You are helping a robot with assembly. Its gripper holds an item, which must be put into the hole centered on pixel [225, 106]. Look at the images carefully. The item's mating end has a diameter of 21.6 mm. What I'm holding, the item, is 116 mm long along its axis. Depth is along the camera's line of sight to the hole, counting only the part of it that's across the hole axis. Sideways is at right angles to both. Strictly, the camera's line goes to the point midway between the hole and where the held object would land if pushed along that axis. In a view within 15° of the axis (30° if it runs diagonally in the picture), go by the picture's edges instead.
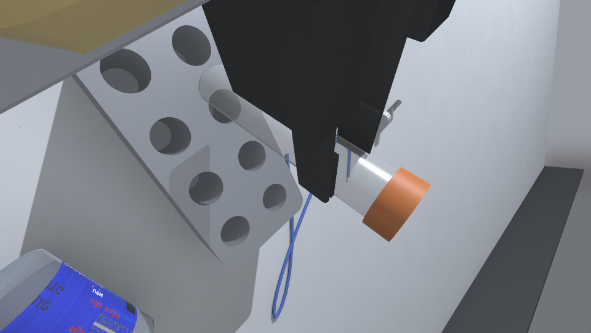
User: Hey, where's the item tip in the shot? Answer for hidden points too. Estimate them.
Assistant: (214, 83)
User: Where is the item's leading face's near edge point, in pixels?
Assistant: (199, 88)
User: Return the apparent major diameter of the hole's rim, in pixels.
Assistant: 36
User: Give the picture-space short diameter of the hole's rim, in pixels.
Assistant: 31
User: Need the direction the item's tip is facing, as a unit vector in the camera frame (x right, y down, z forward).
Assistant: [-0.74, -0.54, 0.40]
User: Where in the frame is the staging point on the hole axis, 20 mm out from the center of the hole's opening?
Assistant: (239, 104)
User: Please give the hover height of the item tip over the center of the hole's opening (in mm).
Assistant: 19.4
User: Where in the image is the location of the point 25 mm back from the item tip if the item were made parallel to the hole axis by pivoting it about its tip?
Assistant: (234, 76)
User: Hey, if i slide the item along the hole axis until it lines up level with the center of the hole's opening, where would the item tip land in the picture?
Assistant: (203, 88)
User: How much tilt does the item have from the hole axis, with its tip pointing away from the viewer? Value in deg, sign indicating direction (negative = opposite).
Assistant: -8
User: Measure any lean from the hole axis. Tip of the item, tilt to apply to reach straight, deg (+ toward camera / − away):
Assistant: -8°
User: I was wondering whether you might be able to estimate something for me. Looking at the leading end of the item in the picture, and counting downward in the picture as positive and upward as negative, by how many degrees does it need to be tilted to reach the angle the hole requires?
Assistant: +33°
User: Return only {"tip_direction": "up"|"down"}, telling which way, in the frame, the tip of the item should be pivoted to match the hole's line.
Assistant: {"tip_direction": "down"}
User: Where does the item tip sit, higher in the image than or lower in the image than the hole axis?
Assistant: Higher
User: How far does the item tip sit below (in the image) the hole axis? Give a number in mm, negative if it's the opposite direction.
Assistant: -14.0
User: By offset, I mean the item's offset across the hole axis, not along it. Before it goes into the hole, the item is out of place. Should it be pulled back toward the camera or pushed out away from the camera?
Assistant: Pushed out
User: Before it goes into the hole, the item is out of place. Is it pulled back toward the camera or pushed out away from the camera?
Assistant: Pulled back
